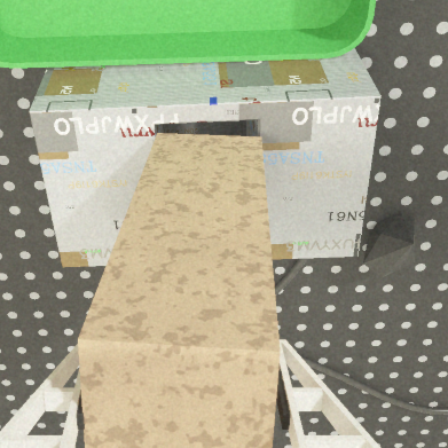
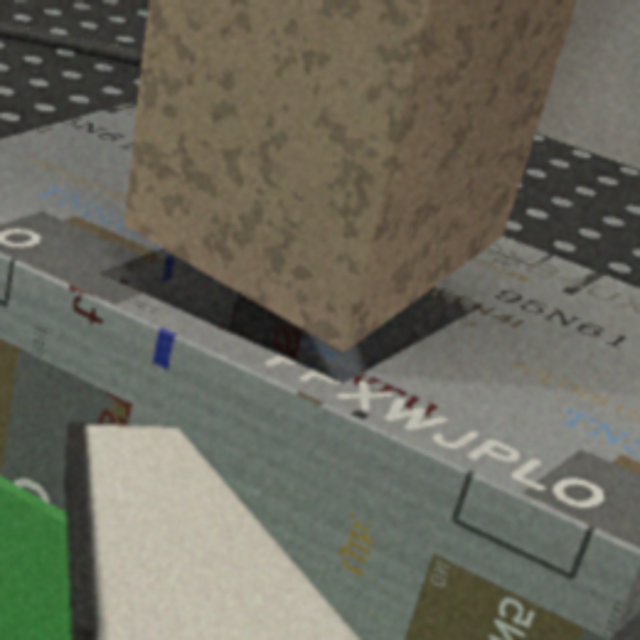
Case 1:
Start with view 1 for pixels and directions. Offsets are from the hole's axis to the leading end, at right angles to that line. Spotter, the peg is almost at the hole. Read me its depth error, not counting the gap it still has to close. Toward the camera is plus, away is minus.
-2 mm

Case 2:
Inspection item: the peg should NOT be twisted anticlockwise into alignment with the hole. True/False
False

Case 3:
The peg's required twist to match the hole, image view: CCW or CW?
CCW

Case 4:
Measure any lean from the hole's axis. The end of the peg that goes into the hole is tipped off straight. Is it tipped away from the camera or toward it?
away

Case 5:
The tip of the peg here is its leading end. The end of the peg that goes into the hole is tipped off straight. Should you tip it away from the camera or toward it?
toward

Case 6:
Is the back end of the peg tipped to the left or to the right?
left
